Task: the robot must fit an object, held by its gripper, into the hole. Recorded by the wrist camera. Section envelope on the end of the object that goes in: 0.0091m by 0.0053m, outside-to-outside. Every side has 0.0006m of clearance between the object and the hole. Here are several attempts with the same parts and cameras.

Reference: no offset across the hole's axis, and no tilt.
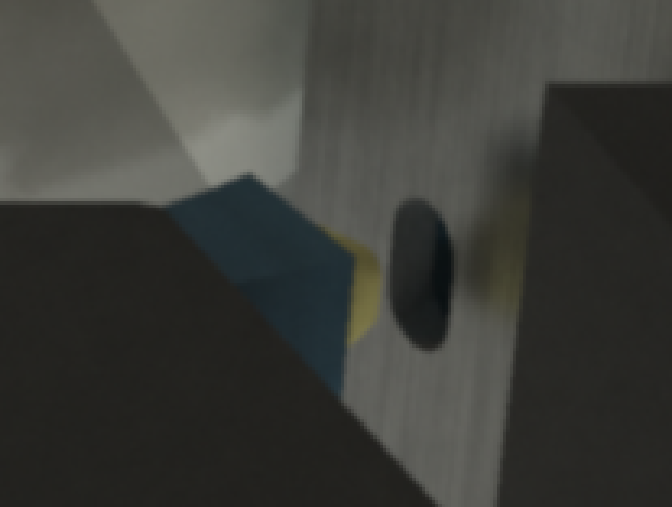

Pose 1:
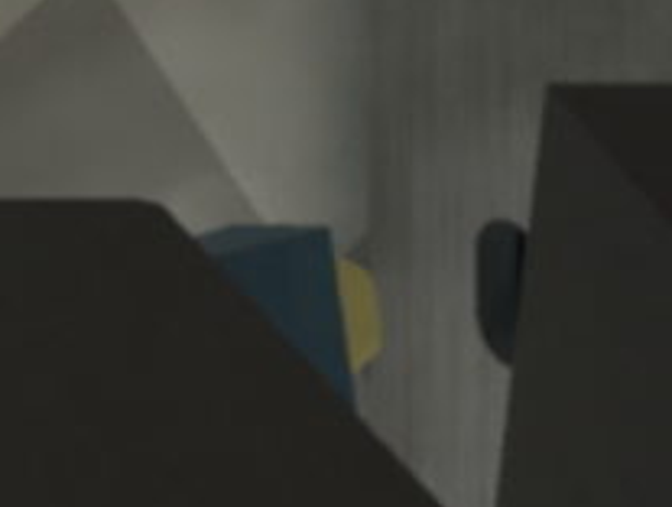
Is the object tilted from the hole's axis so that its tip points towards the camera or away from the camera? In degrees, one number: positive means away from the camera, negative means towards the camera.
-2.6
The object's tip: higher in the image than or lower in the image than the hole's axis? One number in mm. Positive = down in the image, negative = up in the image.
-1.1
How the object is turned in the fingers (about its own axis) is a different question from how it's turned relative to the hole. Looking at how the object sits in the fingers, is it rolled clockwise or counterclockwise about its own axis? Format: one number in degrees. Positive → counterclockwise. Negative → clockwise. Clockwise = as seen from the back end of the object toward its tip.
25.9
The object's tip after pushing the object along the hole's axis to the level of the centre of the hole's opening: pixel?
(512, 276)

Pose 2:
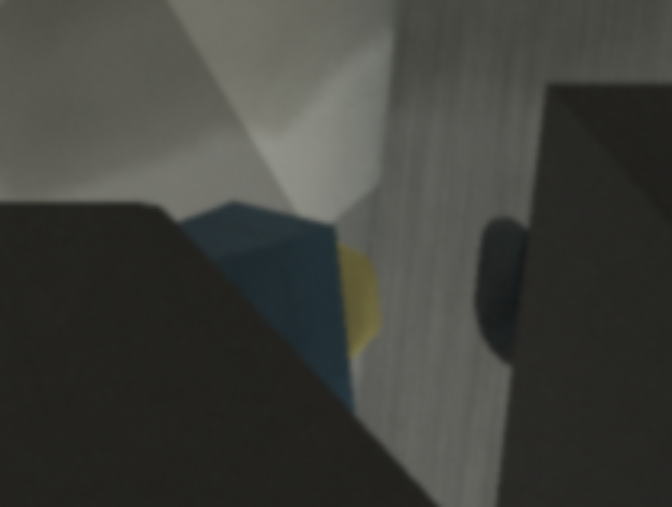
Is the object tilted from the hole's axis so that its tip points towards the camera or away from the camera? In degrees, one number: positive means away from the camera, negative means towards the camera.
0.0
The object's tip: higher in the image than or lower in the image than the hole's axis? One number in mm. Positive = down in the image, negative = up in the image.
-1.6
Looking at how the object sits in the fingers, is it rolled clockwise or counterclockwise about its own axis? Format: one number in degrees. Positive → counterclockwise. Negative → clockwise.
18.4
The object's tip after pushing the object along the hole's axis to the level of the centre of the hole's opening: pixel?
(504, 266)

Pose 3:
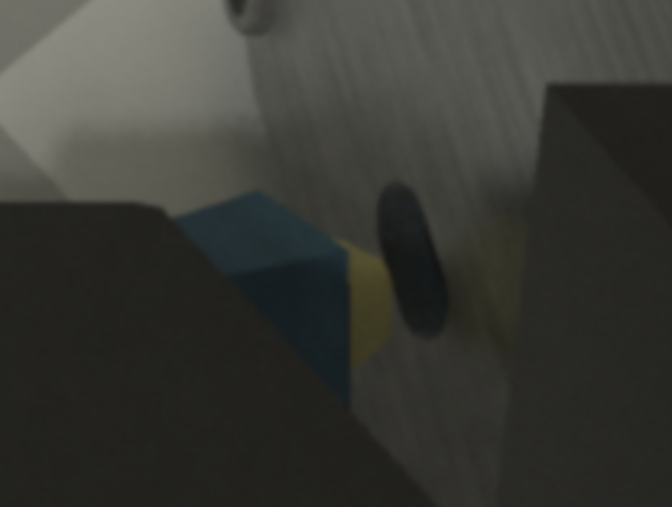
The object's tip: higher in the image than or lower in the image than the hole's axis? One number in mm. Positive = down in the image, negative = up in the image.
2.2
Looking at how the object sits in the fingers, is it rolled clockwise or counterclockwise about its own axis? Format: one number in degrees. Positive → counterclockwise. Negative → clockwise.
8.8
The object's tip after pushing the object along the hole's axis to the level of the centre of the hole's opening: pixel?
(418, 295)

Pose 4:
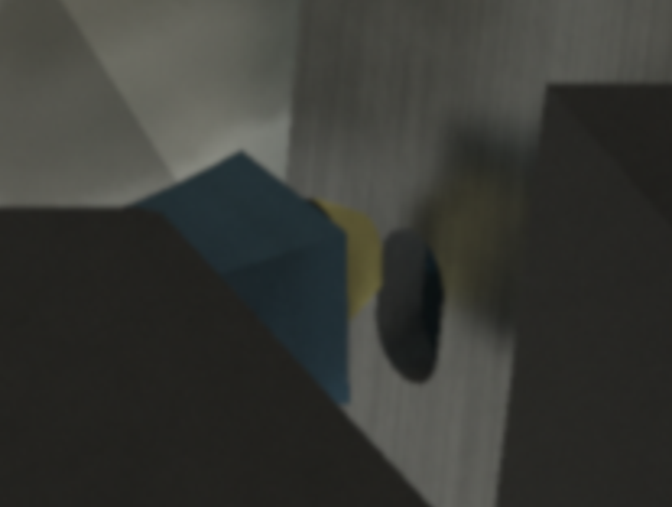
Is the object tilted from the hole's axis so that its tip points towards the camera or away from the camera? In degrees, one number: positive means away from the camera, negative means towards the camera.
-3.8
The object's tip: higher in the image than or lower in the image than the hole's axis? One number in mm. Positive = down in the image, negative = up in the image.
-3.7
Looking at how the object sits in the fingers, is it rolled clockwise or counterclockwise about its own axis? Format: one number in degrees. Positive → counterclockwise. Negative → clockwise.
0.0
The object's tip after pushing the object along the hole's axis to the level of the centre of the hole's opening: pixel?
(393, 246)

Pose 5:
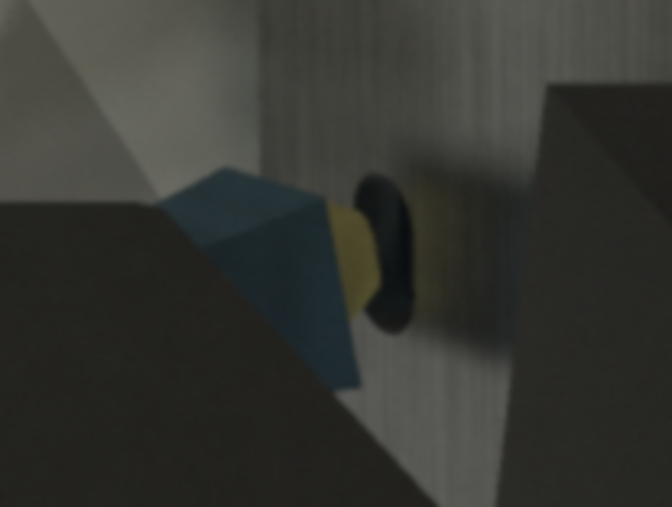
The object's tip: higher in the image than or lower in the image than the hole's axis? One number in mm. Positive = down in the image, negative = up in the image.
-0.4
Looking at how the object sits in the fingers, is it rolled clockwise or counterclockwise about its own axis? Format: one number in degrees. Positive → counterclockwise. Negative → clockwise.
16.1
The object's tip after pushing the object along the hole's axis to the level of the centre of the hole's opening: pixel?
(369, 248)

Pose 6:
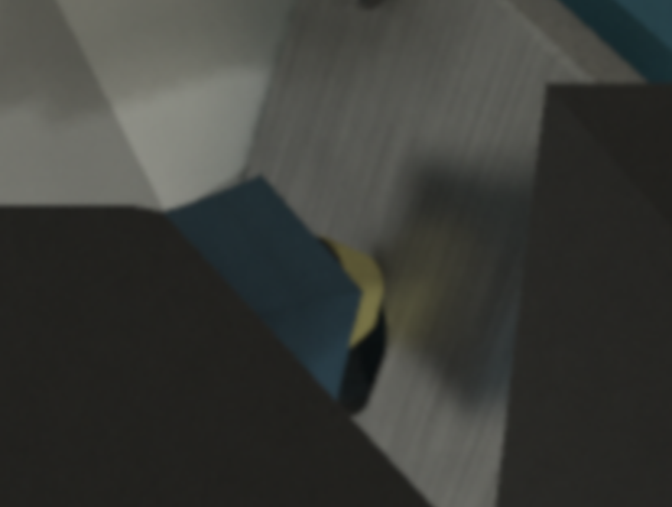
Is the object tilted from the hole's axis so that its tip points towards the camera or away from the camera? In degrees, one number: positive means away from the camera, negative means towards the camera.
-1.7
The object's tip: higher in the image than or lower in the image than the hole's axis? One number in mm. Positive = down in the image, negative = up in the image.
-3.0
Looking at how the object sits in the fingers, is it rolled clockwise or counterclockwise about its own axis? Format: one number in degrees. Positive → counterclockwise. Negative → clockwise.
-11.3
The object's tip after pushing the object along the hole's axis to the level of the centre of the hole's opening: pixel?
(368, 291)

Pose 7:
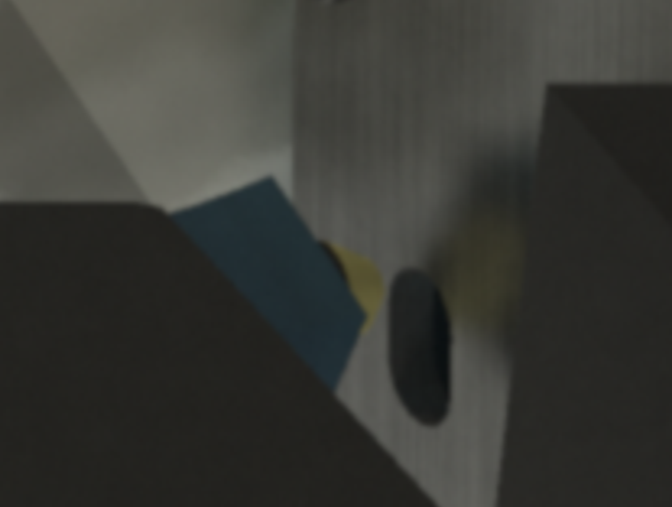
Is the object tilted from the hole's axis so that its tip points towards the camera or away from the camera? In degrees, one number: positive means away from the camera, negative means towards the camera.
0.0
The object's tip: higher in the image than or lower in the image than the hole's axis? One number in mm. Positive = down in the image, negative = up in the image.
-3.8
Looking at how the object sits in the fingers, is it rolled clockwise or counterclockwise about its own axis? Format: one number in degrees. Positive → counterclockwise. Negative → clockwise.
-20.3
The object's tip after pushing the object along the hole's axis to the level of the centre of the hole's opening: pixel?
(398, 287)
